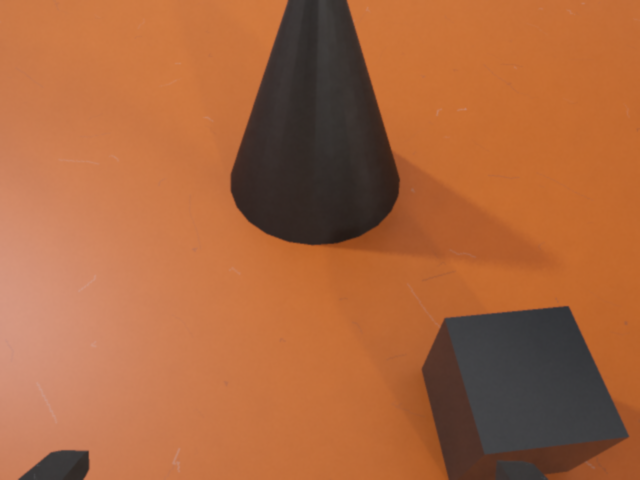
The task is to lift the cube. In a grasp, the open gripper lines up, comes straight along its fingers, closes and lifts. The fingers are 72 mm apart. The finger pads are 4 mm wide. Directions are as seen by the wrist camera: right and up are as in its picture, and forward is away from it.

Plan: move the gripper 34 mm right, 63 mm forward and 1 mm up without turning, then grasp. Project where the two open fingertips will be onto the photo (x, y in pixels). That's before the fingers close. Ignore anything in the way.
(299, 366) and (537, 372)

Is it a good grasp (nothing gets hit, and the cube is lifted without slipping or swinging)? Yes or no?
No

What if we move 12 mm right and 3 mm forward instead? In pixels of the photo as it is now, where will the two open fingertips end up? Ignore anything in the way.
(160, 452) and (553, 461)

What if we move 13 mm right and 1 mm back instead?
(163, 462) and (574, 472)
